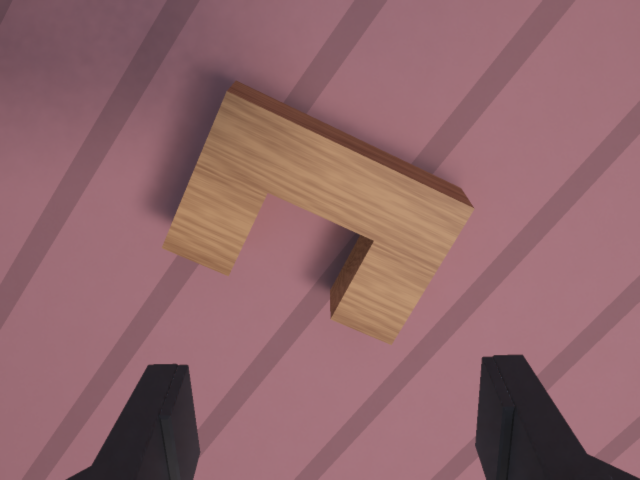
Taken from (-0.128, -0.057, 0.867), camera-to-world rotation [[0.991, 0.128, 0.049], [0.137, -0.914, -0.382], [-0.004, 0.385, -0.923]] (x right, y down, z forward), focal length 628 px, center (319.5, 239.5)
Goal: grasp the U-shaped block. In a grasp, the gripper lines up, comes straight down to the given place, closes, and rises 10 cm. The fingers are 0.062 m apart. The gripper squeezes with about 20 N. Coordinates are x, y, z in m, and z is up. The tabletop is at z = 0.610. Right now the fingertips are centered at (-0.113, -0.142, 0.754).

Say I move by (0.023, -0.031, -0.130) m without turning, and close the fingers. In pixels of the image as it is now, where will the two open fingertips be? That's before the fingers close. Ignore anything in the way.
(301, 283) and (445, 279)

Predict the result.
It's held firmly, and lifts cleanly.
